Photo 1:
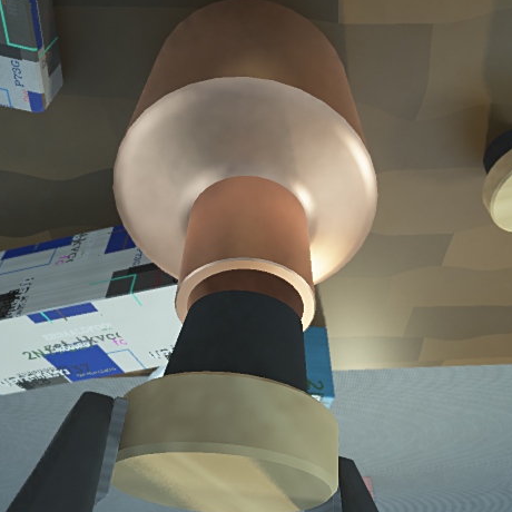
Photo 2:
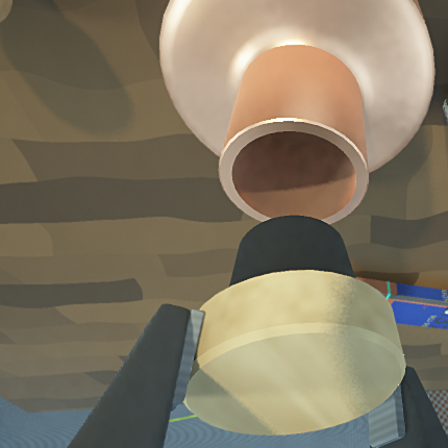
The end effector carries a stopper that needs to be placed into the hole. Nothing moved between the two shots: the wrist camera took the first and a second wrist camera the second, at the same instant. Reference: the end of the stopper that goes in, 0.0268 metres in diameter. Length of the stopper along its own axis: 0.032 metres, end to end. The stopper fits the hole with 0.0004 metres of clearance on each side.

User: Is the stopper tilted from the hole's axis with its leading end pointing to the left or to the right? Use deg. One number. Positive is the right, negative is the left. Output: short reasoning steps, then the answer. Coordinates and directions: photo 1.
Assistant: Leading end at (245, 326)
30 mm back along its center line: (223, 477)
If it were straight, that would be at (240, 472)
The difference has a component of 17.2 px to the left
At about 6.28 px/mm, that's 17.2 / 6.28 = 2.7 mm
Its back end leans asin(2.7 / 30) = 5° that way, so its leading end points to the right
So: 5
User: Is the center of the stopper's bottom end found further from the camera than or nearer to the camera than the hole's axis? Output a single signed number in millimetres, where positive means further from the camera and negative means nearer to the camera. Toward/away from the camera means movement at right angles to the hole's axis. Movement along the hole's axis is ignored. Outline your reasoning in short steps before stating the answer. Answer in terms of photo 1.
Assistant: Photo 1: leading end at (245, 326), hole at (246, 310)
Photo 2: leading end at (292, 254), hole at (295, 182)
Let g be the gap along the axis, d the offset away from photo 1's camera, and s the offset to the right in photo 1
s ≈ 0.0 mm
In photo 1 it looks 3.2 mm out along the axis: 0.75 g + 0.66 d = 3.2
In photo 2 it looks 16.1 mm out along the axis: 0.68 g - 0.73 d + 0.05 s = 16.1
Solving: g = 13.0 mm, d = -9.9 mm
So: -9.9
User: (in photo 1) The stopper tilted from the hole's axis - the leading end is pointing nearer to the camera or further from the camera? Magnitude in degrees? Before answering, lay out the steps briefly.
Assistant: Leading end at (245, 326)
30 mm back along its center line: (223, 477)
If it were straight, that would be at (240, 472)
The difference has a component of 6.8 px further from the camera
At about 2.39 px/mm, that's 6.8 / 2.39 = 2.8 mm
Its back end leans asin(2.8 / 30) = 5° that way, so its leading end points nearer to the camera
So: 5° nearer
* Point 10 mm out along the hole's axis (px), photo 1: (245, 344)
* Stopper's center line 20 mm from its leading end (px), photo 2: (296, 331)
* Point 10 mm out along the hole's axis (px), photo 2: (292, 214)
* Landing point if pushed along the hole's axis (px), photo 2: (296, 212)
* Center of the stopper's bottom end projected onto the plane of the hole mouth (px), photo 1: (247, 281)
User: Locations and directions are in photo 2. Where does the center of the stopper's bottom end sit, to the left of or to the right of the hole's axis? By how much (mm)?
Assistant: 0.7 mm right
